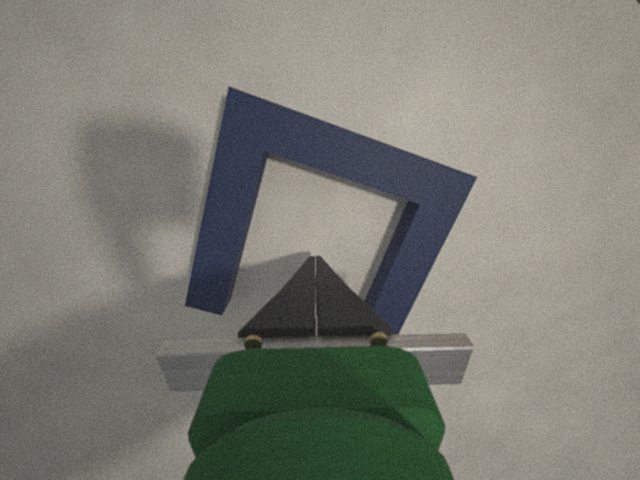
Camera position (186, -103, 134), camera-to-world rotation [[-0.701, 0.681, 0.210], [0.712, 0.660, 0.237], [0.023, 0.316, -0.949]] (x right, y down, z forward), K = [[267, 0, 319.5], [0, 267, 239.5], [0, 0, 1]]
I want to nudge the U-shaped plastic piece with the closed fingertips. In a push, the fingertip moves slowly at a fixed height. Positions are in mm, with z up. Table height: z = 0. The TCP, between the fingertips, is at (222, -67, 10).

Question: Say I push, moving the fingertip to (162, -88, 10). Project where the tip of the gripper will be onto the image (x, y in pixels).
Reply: (375, 134)

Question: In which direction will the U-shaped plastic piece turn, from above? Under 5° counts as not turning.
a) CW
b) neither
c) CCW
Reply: b

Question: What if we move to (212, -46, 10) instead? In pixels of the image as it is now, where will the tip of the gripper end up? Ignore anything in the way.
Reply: (357, 271)

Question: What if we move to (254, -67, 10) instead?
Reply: (272, 299)

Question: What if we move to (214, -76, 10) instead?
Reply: (311, 235)
